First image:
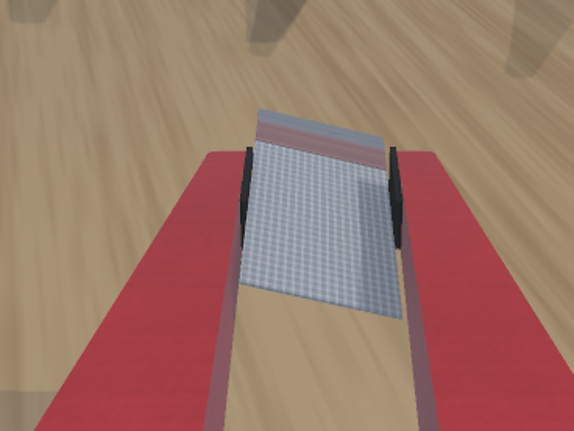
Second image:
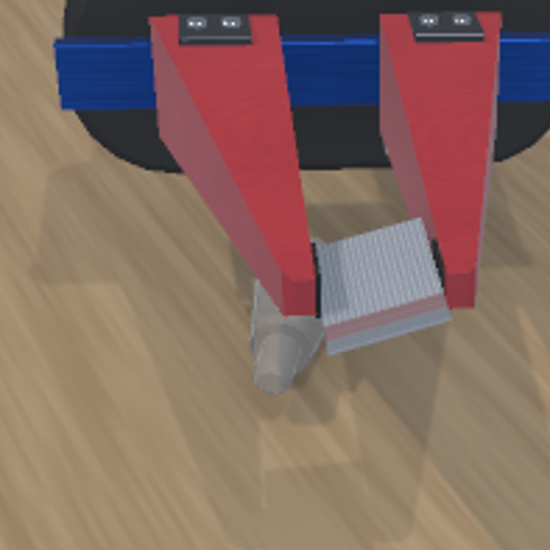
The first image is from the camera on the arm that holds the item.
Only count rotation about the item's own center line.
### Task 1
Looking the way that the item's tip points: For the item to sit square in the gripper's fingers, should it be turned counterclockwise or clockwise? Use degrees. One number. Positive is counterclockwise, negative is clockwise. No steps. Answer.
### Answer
15
